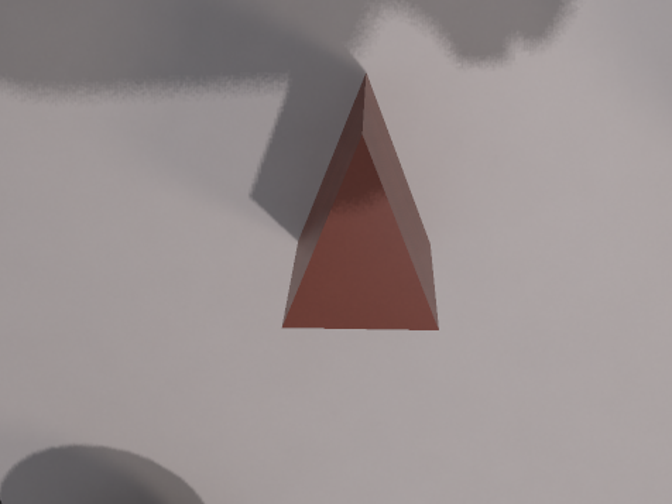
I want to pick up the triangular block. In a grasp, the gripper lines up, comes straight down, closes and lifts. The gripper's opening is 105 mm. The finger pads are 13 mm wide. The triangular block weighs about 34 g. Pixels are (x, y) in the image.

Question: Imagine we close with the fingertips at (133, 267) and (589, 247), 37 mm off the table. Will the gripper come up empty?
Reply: No.
